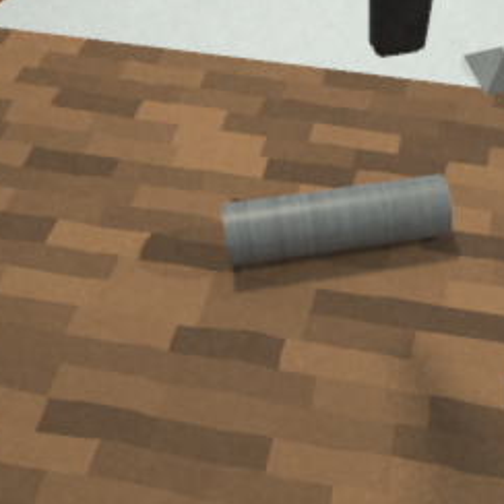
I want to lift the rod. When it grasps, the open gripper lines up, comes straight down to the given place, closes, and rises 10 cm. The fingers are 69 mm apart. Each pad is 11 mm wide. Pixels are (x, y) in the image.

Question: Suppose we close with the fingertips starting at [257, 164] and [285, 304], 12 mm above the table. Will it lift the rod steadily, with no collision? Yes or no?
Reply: Yes
